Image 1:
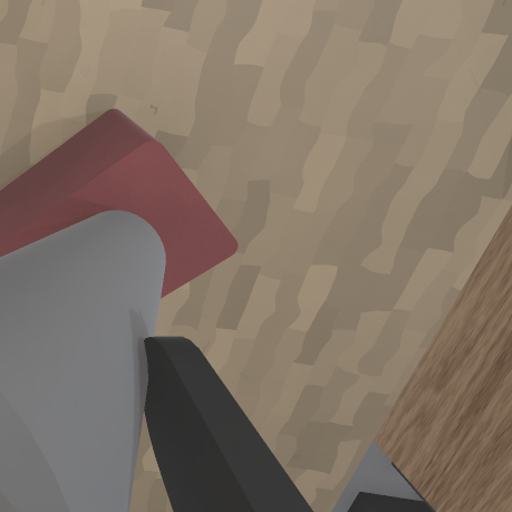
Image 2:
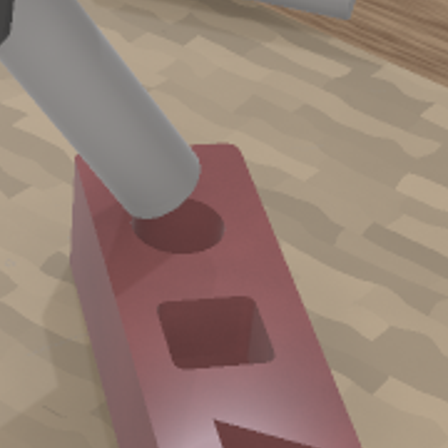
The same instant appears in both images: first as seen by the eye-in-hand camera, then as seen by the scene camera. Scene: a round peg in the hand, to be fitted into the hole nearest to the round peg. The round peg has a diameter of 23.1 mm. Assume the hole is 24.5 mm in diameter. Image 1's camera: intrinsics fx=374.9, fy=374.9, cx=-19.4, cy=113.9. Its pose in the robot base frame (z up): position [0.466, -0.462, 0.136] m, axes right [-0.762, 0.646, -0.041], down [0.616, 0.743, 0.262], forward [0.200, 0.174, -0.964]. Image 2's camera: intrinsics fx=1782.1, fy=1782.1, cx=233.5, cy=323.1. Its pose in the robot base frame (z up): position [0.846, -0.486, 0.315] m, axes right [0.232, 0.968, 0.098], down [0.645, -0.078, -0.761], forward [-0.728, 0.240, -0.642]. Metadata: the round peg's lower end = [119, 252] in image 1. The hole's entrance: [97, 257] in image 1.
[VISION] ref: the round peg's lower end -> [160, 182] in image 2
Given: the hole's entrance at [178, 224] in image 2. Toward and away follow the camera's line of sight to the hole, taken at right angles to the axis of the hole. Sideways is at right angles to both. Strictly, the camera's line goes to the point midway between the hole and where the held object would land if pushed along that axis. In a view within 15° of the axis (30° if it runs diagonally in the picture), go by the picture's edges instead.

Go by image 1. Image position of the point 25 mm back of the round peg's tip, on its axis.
[103, 272]

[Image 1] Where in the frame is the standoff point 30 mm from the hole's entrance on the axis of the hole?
[130, 340]

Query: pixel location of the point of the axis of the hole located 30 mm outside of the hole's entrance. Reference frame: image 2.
[187, 128]

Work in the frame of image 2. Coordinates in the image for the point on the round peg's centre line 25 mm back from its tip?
[113, 123]

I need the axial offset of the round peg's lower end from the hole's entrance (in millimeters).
8.4

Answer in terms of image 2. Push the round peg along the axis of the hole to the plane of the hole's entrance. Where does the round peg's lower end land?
[158, 208]

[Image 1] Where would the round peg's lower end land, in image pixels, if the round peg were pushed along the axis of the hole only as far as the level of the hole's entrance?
[110, 235]

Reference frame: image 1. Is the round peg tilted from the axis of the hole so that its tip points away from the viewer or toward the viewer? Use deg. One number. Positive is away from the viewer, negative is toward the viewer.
32

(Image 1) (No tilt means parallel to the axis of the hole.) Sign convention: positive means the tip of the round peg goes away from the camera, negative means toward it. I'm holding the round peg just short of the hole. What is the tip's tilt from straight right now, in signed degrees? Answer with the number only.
32

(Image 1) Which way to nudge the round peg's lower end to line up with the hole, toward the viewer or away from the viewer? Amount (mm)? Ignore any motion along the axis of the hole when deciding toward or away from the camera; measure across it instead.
5.5 mm away

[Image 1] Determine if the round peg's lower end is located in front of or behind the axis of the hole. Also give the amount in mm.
5.5 mm in front

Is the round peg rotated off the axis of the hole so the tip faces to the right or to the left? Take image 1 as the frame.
Right
